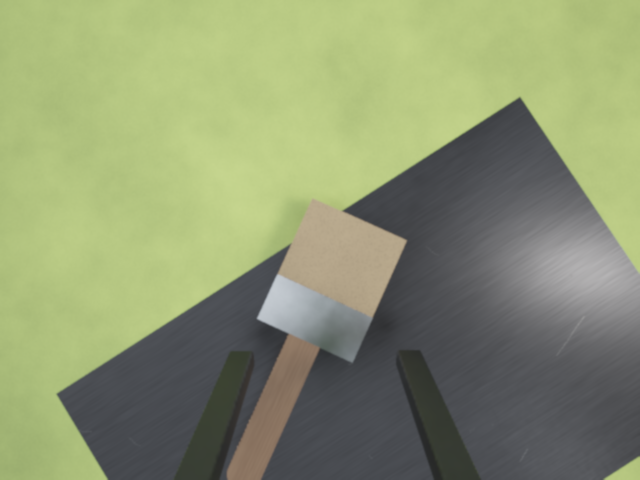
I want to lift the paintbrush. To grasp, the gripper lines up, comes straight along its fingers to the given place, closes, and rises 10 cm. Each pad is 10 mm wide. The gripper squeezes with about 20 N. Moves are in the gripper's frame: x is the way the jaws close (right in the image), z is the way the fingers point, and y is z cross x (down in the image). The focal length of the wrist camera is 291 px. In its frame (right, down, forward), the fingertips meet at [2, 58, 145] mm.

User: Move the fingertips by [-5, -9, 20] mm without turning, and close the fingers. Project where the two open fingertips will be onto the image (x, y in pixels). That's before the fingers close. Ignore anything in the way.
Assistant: [252, 318] and [379, 317]

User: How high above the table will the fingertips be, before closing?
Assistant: 7 mm

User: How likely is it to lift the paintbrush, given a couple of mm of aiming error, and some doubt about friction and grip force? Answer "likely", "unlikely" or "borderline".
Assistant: likely

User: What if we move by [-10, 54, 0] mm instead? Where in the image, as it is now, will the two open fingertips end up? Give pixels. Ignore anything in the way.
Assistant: [245, 436] and [371, 435]
